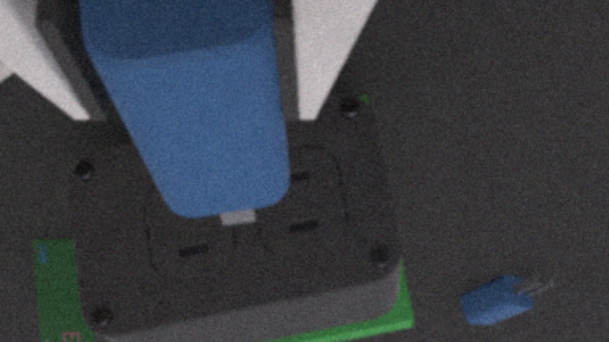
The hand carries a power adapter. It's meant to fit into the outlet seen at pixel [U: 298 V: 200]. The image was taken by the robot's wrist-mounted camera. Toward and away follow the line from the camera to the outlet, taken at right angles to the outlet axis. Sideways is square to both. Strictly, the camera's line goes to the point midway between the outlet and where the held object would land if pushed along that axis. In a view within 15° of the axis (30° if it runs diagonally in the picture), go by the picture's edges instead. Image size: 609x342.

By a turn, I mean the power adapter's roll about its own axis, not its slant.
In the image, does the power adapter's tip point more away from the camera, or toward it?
away

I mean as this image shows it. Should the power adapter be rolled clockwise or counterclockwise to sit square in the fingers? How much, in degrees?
9° clockwise

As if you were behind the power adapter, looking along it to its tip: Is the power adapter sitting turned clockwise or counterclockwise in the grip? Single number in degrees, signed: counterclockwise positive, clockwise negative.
+9
